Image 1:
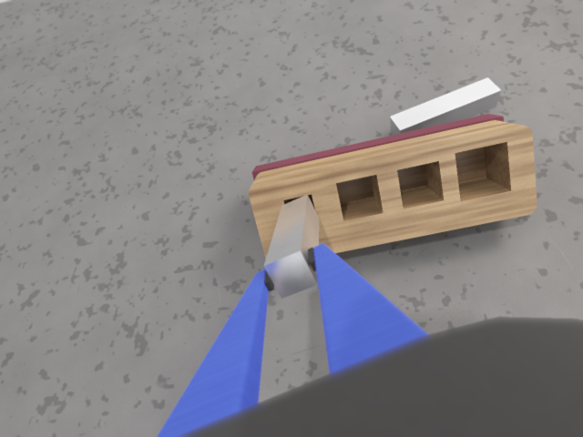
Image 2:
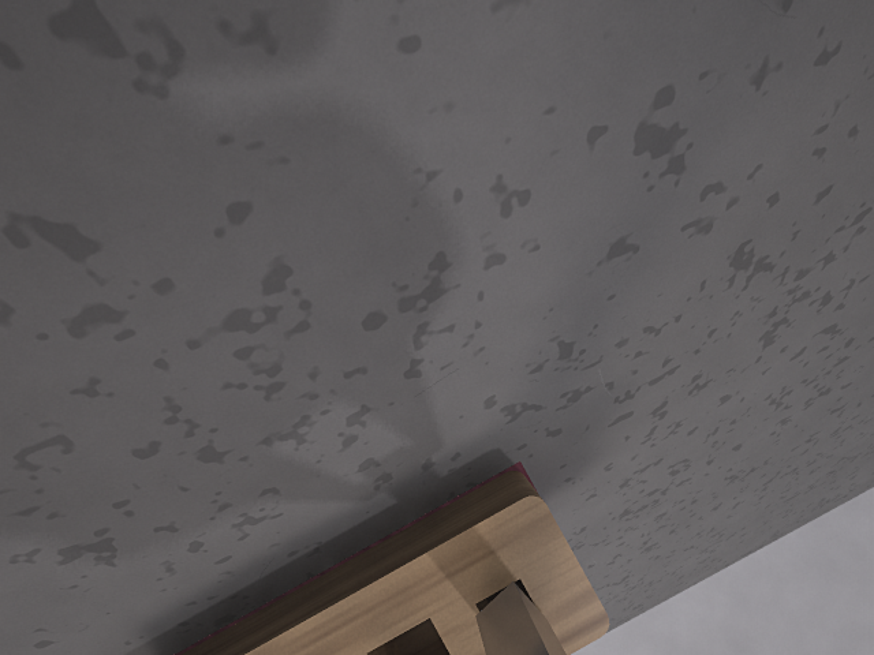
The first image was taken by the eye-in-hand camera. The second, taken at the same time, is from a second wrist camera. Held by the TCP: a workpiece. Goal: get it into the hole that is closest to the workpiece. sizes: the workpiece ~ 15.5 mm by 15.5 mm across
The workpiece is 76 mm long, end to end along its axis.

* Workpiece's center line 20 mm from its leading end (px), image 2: (524, 649)
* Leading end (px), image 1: (300, 212)
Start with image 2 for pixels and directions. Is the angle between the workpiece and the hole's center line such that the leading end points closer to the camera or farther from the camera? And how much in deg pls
Farther, 2 degrees
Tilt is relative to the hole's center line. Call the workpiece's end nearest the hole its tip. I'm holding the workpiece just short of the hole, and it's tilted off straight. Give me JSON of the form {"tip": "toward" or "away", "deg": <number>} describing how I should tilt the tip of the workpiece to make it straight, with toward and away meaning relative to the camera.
{"tip": "toward", "deg": 2}
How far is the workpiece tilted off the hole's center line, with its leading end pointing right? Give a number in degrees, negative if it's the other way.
-2
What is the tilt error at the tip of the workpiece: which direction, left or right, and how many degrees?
Left, 2°
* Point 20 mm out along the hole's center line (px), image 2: (521, 648)
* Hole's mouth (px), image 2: (510, 614)
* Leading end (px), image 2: (511, 617)
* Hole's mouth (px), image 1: (300, 210)
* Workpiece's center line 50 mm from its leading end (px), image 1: (295, 248)
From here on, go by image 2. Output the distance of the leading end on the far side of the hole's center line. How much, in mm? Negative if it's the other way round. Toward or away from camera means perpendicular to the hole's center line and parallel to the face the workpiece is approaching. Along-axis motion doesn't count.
-0.1
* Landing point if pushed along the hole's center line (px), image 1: (300, 210)
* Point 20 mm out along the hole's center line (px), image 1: (300, 221)
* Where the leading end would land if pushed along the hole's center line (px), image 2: (510, 613)
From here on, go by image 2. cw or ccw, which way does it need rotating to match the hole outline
cw
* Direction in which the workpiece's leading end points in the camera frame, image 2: [-0.04, 0.05, 1.00]
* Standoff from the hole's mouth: 2.5 mm
